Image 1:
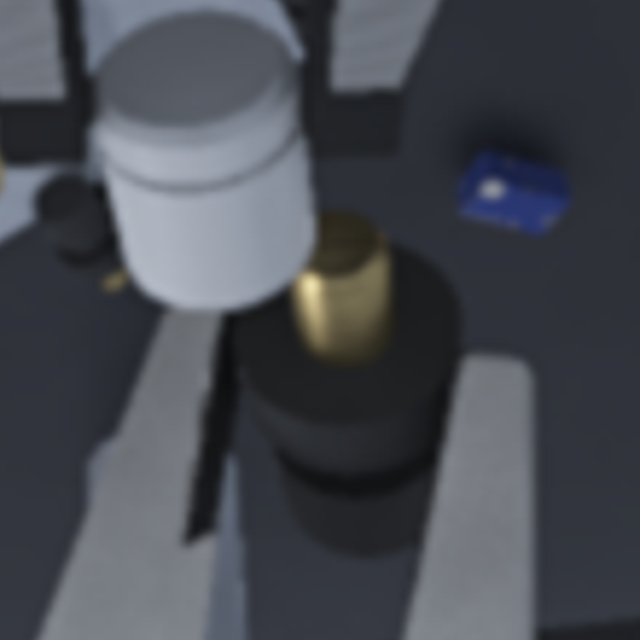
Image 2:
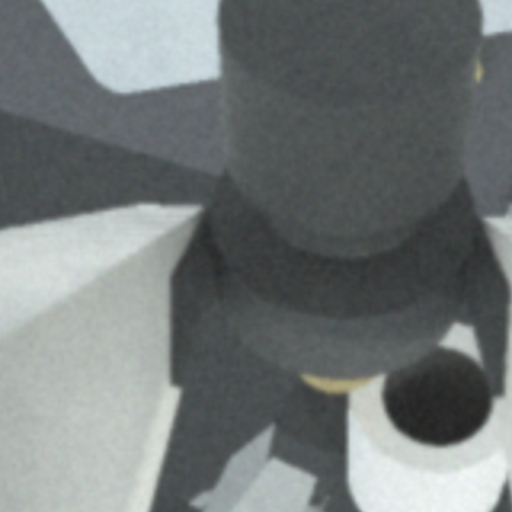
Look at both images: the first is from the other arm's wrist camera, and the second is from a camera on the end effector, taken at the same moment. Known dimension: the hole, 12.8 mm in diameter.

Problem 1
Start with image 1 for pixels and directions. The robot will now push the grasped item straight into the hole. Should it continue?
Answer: Not yet. Tilt the grasped item's back end 6 degrees towards the camera, pivoting on its tip. Move the grasped item 12.2 mm left and 1.2 mm away from the camera. Then guide it straight in.
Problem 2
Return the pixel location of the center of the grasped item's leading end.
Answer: (334, 243)
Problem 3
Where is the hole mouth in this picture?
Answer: (219, 241)
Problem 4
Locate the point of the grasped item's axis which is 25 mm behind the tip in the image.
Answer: (352, 370)
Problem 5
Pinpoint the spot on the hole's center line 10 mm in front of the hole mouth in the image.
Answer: (230, 303)
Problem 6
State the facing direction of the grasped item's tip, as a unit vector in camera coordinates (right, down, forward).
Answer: [-0.17, -0.56, -0.81]
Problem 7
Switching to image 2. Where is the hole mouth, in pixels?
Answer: (438, 395)
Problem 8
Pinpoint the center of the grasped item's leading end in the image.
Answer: (338, 358)
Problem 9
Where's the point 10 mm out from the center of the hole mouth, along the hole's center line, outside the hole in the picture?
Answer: (444, 355)
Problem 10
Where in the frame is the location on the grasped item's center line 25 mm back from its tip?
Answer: (343, 220)
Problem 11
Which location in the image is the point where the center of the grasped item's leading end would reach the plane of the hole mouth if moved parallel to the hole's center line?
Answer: (338, 363)
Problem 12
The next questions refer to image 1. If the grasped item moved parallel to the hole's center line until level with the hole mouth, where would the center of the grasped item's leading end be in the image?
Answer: (333, 233)
